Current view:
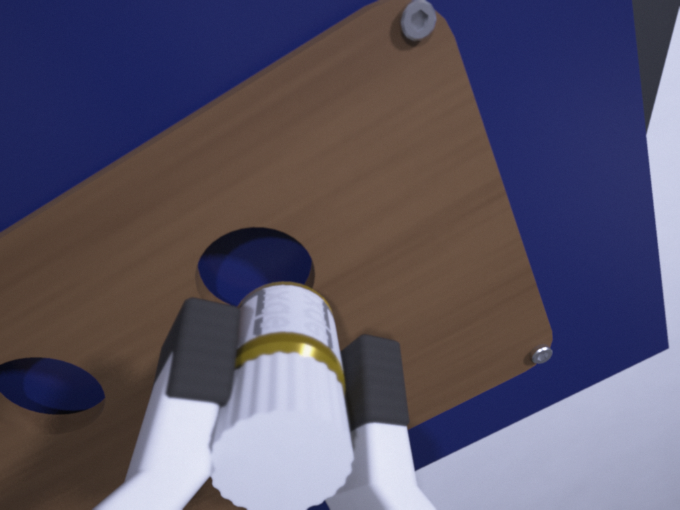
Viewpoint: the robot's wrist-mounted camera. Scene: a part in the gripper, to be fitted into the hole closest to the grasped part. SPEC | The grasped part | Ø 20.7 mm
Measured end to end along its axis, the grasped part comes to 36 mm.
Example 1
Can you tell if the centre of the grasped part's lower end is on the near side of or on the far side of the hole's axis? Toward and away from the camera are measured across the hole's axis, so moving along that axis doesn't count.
far side
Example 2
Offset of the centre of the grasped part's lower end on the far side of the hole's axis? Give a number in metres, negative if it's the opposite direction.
+0.0023
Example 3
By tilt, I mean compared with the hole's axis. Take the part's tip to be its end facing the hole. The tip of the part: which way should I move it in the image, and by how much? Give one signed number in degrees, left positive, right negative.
4.4°
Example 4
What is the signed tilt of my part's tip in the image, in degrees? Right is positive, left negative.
4.4°
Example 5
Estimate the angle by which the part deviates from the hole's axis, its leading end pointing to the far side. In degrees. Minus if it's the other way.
+7.1
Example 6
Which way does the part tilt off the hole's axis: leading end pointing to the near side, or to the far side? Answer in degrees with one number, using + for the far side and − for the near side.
+7.1
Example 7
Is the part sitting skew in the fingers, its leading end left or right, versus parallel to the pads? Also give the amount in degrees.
right, 9.6°
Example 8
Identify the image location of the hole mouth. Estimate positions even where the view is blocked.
(256, 279)
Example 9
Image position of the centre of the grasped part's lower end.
(284, 320)
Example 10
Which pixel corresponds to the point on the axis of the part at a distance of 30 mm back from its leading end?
(282, 431)
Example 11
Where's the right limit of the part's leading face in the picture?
(323, 318)
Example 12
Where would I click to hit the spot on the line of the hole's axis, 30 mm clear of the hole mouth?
(260, 376)
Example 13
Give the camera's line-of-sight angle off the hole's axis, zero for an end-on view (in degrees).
34.0°
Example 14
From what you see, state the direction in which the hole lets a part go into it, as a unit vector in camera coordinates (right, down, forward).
[-0.18, -0.51, 0.84]
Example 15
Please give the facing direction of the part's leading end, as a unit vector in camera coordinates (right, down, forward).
[-0.11, -0.41, 0.91]
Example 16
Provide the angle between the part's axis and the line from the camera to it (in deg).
32.6°
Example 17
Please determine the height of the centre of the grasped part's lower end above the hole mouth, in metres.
0.0130 m
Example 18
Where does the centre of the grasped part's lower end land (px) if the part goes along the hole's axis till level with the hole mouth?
(279, 285)
